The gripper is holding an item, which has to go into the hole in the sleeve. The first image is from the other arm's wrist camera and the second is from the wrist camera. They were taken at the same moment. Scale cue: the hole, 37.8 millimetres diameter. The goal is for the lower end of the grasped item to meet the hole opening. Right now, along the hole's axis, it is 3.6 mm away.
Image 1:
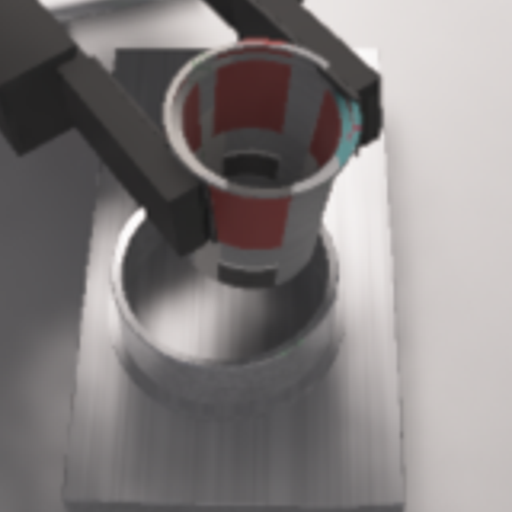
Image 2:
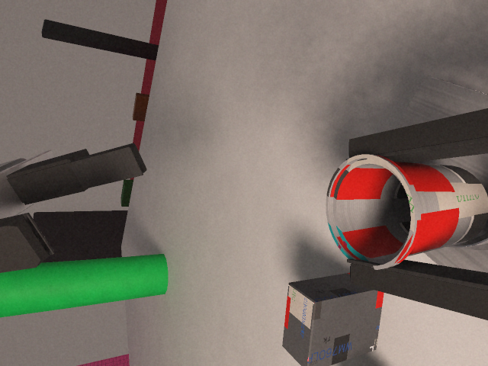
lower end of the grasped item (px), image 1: (248, 229)
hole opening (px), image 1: (224, 266)
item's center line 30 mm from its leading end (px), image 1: (260, 129)
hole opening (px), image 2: (443, 183)
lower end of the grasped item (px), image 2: (444, 204)
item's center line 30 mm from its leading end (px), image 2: (374, 210)
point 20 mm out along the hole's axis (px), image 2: (404, 182)
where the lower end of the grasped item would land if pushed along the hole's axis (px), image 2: (451, 204)
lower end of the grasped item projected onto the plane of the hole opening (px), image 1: (248, 240)
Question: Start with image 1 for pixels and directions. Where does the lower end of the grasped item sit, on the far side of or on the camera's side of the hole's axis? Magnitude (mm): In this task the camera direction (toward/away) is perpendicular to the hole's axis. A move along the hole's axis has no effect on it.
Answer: far side, 5 mm
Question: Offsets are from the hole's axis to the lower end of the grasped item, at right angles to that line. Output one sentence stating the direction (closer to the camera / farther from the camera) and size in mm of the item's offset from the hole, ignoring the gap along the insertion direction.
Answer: The item is 5 mm farther from the camera.
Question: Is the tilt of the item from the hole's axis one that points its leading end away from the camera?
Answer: yes
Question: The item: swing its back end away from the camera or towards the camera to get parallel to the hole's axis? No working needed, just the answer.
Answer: away
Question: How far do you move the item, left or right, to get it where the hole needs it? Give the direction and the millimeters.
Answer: 5 mm left
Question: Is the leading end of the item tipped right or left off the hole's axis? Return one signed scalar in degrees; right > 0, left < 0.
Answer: -4
